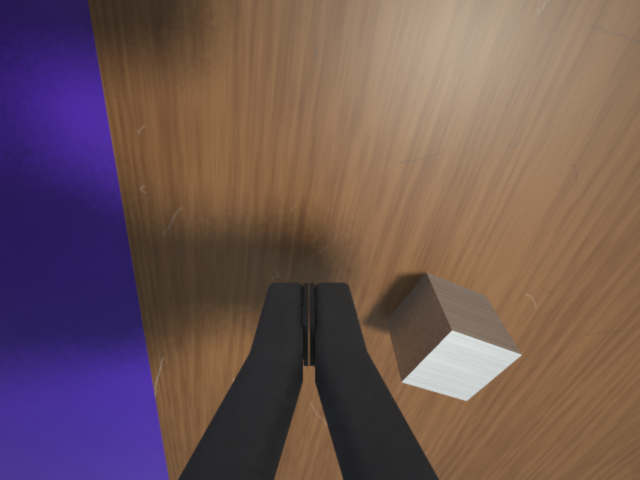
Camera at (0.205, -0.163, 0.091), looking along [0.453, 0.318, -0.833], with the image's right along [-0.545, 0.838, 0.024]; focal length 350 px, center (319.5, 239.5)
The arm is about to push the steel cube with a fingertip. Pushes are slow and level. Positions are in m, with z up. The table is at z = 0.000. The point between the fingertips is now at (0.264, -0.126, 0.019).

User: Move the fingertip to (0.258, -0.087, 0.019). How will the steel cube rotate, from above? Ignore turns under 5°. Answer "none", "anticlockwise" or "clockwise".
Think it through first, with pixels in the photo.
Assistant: The push goes from (309, 303) to (429, 340).
In the photo, it goes mostly right.
The center of mass is at (446, 336). Projected to the push's height, it's at (452, 351).
The push's line passes through the center of mass.
Pushing right, through the center of mass, slides it with almost no turn.
Answer: none
